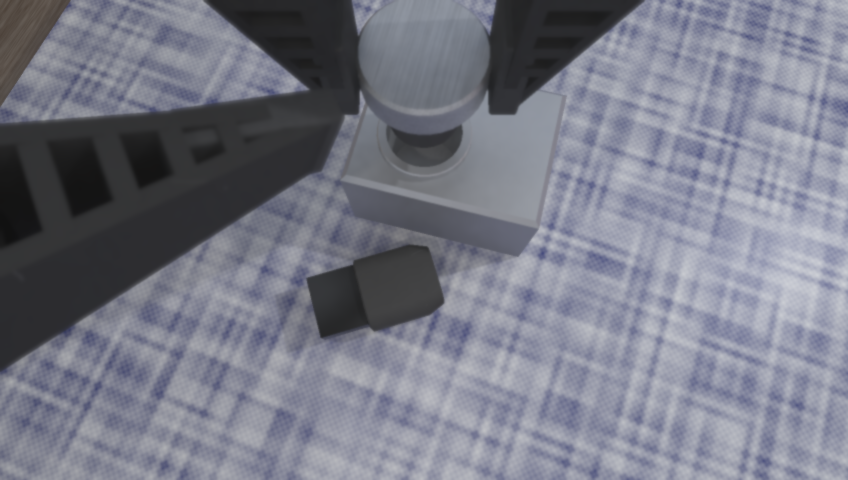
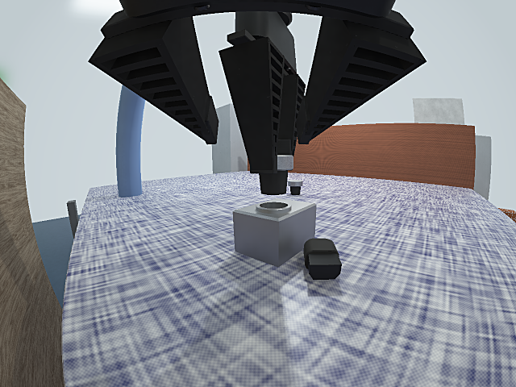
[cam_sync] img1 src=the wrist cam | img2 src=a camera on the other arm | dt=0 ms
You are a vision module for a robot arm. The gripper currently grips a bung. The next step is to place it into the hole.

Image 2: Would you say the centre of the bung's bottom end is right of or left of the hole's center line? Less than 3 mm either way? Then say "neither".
neither
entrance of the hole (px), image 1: [424, 131]
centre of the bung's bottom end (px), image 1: [424, 115]
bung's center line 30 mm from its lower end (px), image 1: [424, 54]
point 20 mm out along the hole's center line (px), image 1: [424, 98]
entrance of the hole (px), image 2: [273, 205]
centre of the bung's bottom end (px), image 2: [273, 192]
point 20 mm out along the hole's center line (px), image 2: [273, 181]
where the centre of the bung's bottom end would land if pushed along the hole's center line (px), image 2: [273, 205]
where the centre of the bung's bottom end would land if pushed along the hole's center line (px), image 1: [424, 131]

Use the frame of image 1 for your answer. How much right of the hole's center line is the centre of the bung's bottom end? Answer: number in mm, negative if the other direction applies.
-0.1
